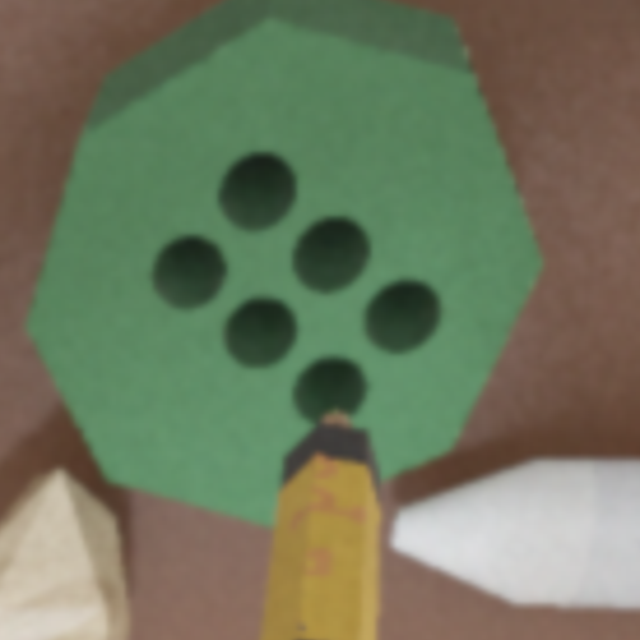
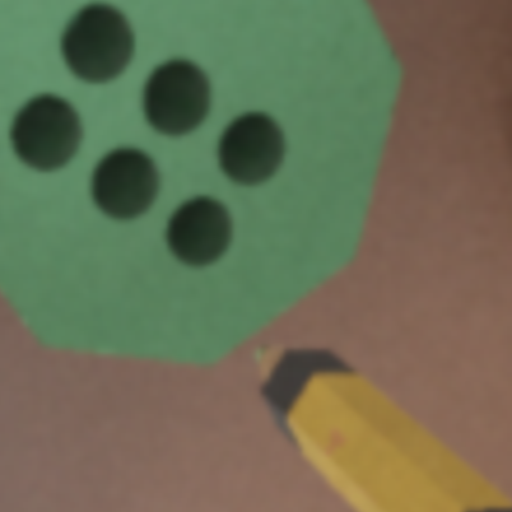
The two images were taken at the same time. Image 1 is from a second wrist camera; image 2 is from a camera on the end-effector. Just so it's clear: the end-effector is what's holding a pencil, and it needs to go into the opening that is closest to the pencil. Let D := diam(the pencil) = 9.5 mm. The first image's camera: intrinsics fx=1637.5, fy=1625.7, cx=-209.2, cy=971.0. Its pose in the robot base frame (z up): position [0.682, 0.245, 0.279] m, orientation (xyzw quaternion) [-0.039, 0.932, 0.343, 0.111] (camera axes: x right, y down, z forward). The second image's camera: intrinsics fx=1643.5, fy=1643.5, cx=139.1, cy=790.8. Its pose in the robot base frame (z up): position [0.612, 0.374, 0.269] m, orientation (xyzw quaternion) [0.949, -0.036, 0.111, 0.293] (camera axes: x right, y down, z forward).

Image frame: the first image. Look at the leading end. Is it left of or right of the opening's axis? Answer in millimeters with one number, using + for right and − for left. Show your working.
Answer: Leading end at (335, 414), opening at (330, 255)
Gap along the axis ≈ 63.6 mm
Pushed straight in, it lands at (329, 236)
Its miss has a component of 1.0 px left
Scale that way ≈ 7.94 px/mm
Offset = 1.0 / 7.94 = 0.1 mm
=> -0.1

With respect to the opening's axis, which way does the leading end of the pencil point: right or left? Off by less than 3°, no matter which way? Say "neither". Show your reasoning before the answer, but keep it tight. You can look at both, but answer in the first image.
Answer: Leading end at (335, 414)
30 mm back along its center line: (325, 544)
If it were straight, that would be at (339, 536)
The difference has a component of 14.5 px left
At about 11.53 px/mm, that's 14.5 / 11.53 = 1.3 mm
Its rear end leans asin(1.3 / 30) = 2° that way, so its leading end points right
=> neither

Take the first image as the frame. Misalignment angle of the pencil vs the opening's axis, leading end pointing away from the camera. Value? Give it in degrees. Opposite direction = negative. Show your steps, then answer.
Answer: Leading end at (335, 414)
30 mm back along its center line: (325, 544)
If it were straight, that would be at (339, 536)
The difference has a component of 5.9 px away from the camera
At about 10.07 px/mm, that's 5.9 / 10.07 = 0.6 mm
Its rear end leans asin(0.6 / 30) = 1° that way, so its leading end points towards the camera
=> -1

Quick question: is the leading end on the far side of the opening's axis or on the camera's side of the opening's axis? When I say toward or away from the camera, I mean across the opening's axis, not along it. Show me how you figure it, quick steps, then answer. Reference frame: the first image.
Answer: The first image: leading end at (335, 414), opening at (330, 255)
The second image: leading end at (262, 351), opening at (125, 184)
Let g be the gap along the axis, d the offset away from the first image's camera, and s the offset to the right in the first image
s ≈ -0.1 mm
In the first image it looks 15.6 mm out along the axis: 0.28 g + 0.96 d = 15.6
In the second image it looks 22.8 mm out along the axis: 0.33 g - 0.83 d - 0.45 s = 22.8
Solving: g = 63.4 mm, d = -2.2 mm
=> camera's side

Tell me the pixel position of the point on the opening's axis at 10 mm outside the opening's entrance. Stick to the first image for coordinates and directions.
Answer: (331, 278)

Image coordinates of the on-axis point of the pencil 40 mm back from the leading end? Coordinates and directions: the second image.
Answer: (408, 485)

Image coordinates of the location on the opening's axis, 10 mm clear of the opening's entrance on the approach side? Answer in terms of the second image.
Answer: (142, 202)

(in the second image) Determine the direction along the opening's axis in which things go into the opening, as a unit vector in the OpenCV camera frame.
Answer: [-0.23, -0.55, 0.80]

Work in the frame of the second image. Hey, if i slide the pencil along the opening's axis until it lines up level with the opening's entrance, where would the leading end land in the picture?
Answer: (130, 201)
